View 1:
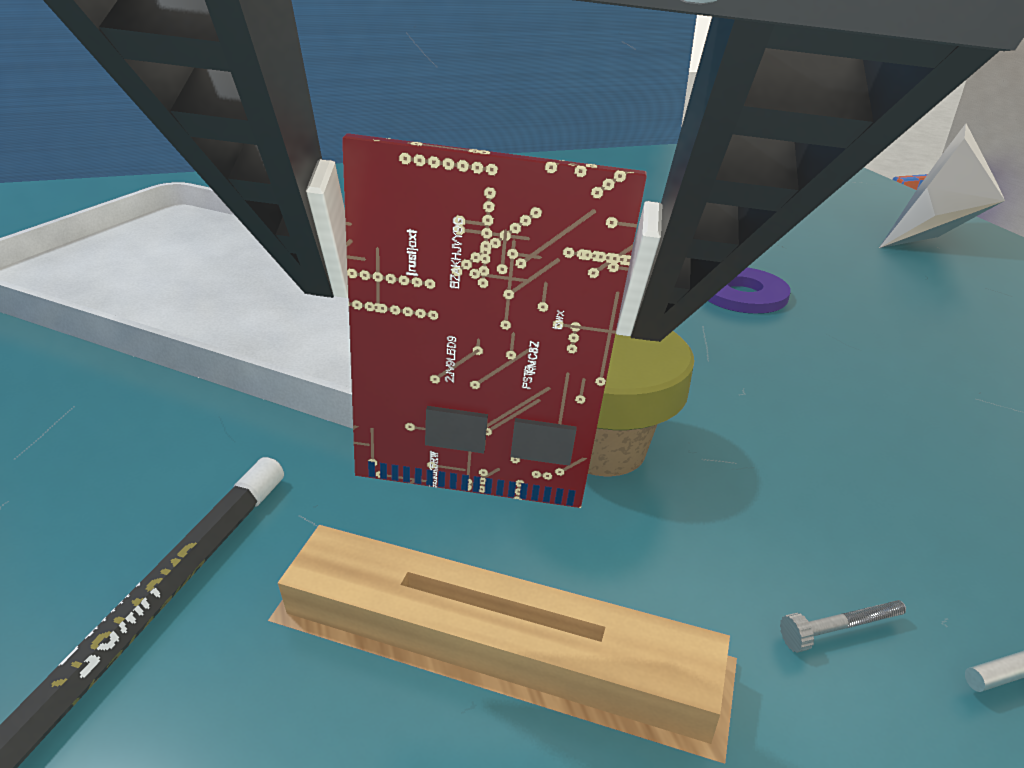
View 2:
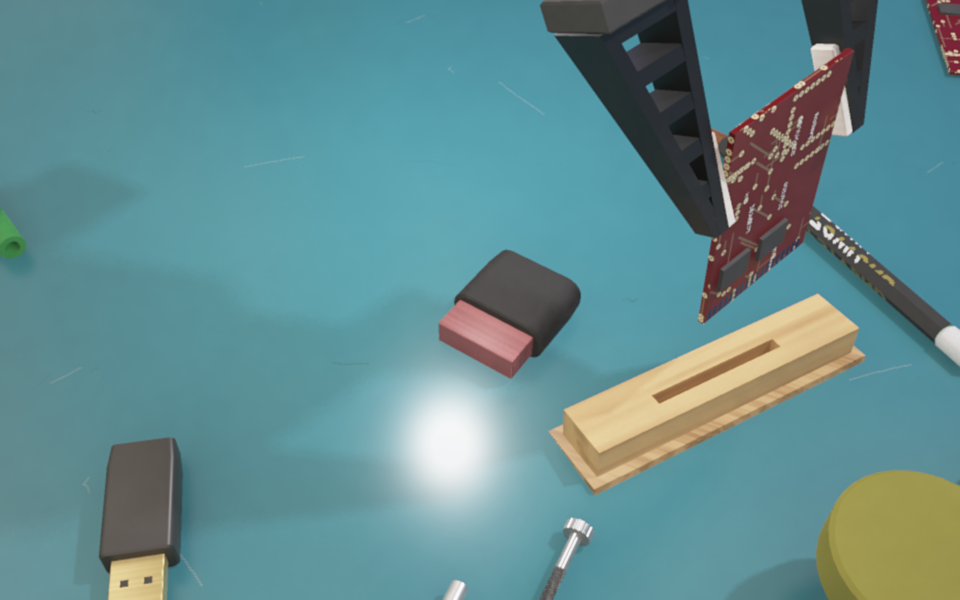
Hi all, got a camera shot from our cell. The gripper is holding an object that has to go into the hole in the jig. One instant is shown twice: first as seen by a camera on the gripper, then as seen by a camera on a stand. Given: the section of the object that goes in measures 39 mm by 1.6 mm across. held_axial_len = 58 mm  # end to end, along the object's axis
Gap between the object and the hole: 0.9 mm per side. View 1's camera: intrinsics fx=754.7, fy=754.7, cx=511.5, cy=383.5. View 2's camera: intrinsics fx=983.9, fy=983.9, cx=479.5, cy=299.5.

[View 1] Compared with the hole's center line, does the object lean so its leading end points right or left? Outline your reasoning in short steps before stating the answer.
Leading end at (467, 489)
50 mm back along its center line: (489, 213)
If it were straight, that would be at (453, 218)
The difference has a component of 36.4 px right
At about 7.57 px/mm, that's 36.4 / 7.57 = 4.8 mm
Its back end leans asin(4.8 / 50) = 6° that way, so its leading end points left
So: Left

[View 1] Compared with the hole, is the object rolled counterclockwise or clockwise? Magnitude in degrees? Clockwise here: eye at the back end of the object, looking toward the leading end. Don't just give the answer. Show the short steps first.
Across its leading end, its midline runs from (356, 473) to (580, 505)
Matched to the hole, that would run from (365, 458) to (576, 522)
So it's rolled about 12° counterclockwise
So: Counterclockwise, 12 degrees

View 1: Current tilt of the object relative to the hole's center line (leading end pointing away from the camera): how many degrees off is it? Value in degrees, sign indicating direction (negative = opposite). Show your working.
If it were straight, the object would be seen about 45° from end-on
It's seen about 47° from end-on
Its back end leans 47 - 45 = 2° away from the camera, so its leading end points towards the camera
So: -2

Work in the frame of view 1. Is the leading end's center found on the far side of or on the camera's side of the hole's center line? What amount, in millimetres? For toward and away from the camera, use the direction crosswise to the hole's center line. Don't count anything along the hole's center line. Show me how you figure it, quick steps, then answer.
View 1: leading end at (467, 489), hole at (500, 605)
View 2: leading end at (751, 281), hole at (717, 370)
Let g be the gap along the axis, d the offset away from view 1's camera, and s the offset to the right in view 1
s ≈ -5.1 mm
In view 1 it looks 19.2 mm out along the axis: 0.59 g + 0.8 d + 0.02 s = 19.2
In view 2 it looks 23.4 mm out along the axis: 0.69 g - 0.26 d - 0.67 s = 23.4
Solving: g = 29.8 mm, d = 2.2 mm
So: Far side, 2.2 mm
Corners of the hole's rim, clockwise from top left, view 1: (407, 571), (605, 626), (601, 642), (400, 584)
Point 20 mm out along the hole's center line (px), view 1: (498, 535)
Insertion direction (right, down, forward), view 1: [0.00, 0.80, 0.60]
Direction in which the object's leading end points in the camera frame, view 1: [-0.09, 0.82, 0.57]
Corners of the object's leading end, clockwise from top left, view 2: (697, 321), (797, 240), (802, 243), (703, 324)
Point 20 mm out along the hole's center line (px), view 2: (728, 316)
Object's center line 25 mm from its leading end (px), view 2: (768, 207)
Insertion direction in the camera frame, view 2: [0.03, 0.73, 0.68]
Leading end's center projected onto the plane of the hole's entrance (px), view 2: (733, 362)
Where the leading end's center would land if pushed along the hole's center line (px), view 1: (473, 597)

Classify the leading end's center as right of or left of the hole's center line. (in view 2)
Right

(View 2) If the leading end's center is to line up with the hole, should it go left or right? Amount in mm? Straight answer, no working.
Left, 3.7 mm
